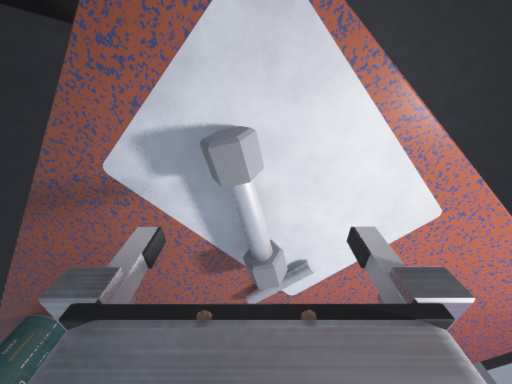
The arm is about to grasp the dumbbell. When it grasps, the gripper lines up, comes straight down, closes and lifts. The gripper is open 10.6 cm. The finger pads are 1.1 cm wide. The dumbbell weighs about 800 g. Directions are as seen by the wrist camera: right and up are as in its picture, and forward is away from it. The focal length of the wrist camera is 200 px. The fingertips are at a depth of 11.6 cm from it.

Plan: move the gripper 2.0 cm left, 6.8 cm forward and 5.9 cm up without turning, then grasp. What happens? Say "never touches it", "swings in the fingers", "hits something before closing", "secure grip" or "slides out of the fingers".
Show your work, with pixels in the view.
Open fingertips: (176, 154) and (291, 154)
Their height above the table: 0.9 cm
Way in: clear.
The fingers overlap it by 3.3 cm from their tips.
Width at the pads: 5.1 cm
Once gripped, the pads press on it about 15° from head-on.
Weight: about 800 g
Center of mass: (251, 218), 6.7 cm horizontally from the middle of where it's gripped
That's more twist than the pads can resist.
Answer: swings in the fingers
